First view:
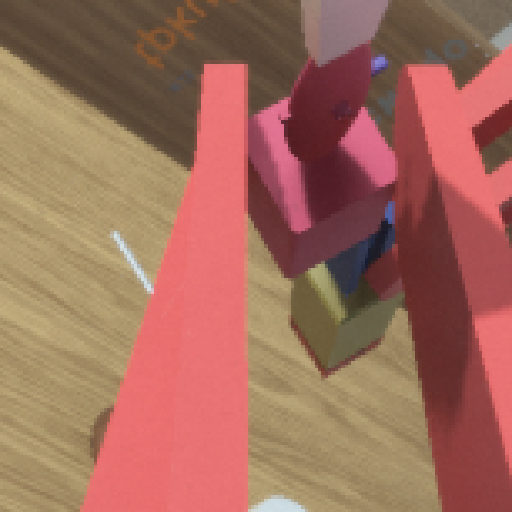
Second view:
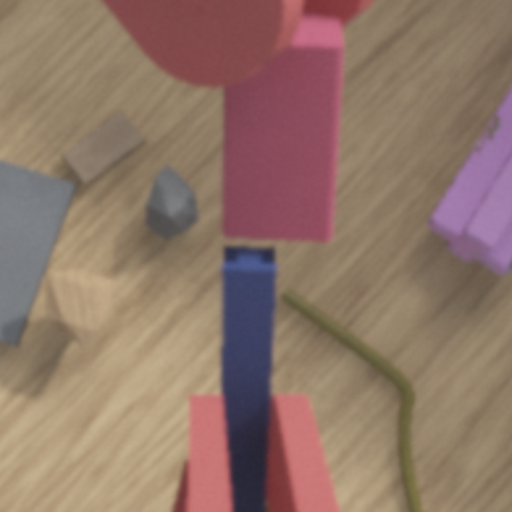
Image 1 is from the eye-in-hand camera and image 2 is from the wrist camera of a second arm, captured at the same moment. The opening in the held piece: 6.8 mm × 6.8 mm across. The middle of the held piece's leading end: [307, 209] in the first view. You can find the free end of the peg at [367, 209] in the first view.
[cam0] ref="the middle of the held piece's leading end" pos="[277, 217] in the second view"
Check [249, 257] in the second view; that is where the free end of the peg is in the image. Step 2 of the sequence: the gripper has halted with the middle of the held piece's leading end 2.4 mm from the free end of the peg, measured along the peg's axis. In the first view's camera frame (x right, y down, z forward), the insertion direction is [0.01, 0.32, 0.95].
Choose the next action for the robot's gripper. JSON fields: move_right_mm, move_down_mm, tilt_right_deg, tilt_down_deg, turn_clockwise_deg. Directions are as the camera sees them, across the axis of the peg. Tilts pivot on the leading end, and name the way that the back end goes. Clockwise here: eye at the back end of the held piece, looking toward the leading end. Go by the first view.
{"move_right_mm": 7.3, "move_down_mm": -0.5, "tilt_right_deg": -2, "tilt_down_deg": 1, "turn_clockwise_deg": -2}
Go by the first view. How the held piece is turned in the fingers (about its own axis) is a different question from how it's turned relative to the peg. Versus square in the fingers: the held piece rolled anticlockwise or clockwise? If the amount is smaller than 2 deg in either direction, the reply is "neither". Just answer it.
anticlockwise
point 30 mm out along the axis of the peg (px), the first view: [385, 140]
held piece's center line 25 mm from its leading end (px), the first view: [319, 148]
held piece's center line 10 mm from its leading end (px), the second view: [280, 141]
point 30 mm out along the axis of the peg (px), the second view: [254, 8]
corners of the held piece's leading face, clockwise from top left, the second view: [226, 193], [328, 196], [332, 244], [221, 239]
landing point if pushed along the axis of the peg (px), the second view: [276, 234]
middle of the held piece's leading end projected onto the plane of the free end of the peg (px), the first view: [306, 214]
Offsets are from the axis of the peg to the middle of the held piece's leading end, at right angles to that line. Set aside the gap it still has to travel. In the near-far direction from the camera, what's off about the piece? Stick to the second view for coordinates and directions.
It's too far from the camera.
